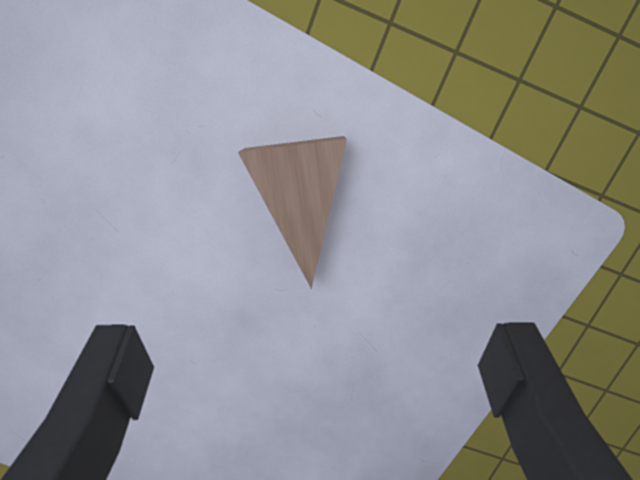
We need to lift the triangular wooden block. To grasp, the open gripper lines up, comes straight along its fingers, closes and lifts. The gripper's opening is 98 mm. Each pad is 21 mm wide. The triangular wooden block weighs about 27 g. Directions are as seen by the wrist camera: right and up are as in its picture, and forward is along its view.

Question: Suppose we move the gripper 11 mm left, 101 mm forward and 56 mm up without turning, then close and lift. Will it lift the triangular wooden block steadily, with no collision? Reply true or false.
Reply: true

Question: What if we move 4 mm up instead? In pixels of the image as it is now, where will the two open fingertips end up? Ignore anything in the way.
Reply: (145, 332) and (485, 331)

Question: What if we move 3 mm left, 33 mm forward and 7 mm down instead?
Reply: (173, 343) and (442, 341)

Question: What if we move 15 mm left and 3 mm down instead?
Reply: (94, 355) and (434, 353)
